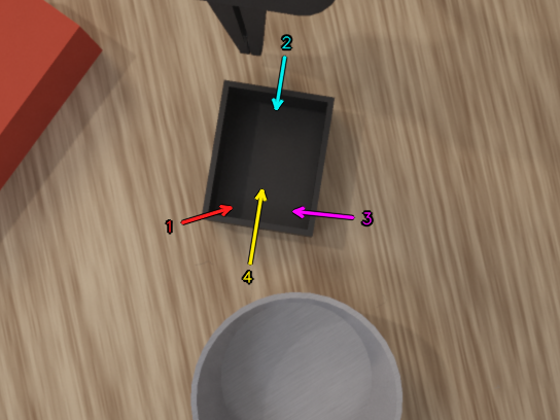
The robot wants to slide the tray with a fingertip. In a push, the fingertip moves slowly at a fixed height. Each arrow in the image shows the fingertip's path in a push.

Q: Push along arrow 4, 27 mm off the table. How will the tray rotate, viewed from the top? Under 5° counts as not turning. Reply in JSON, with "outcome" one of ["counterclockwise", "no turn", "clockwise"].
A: {"outcome": "no turn"}

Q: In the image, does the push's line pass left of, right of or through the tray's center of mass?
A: Through it

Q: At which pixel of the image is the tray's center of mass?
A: (269, 162)
